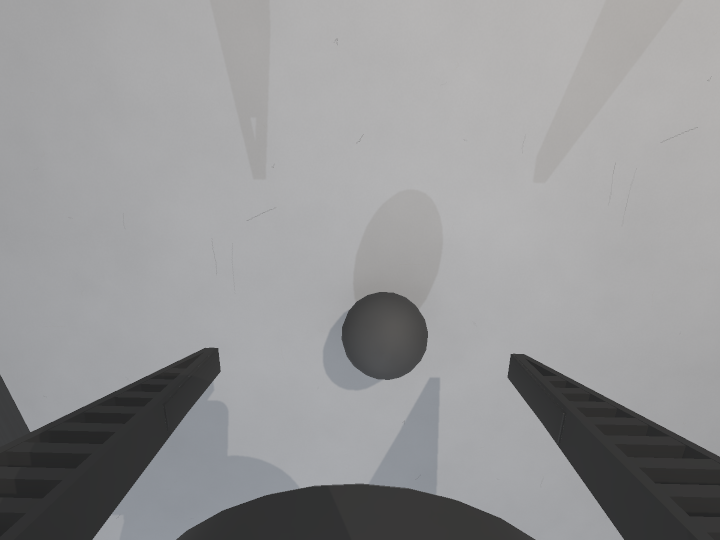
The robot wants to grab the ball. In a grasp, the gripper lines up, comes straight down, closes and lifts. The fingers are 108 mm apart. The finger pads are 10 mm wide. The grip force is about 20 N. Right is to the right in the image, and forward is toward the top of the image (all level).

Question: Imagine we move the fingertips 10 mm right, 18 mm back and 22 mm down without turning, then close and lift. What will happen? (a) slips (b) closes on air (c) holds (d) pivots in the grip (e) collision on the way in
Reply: a

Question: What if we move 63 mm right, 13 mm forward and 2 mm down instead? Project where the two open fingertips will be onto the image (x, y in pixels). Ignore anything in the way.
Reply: [387, 326] and [685, 331]
